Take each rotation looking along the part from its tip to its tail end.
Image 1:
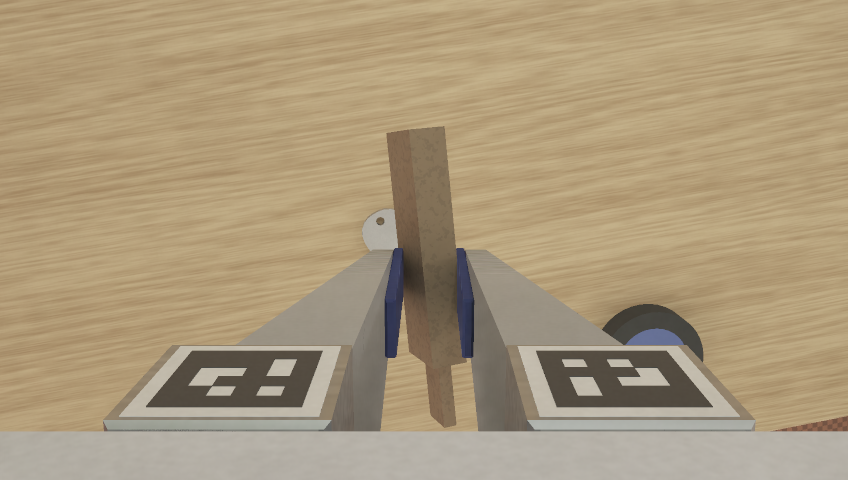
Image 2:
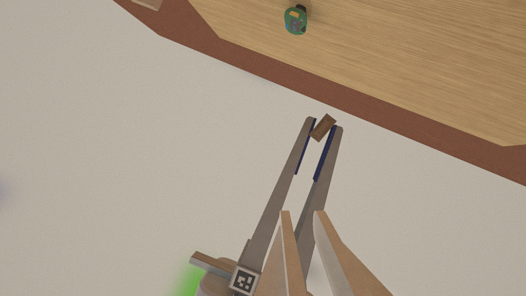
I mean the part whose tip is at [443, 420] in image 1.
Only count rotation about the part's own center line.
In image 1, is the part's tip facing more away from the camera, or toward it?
away
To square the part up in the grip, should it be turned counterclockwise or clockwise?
counterclockwise
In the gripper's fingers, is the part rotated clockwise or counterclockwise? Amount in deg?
clockwise, 19 degrees
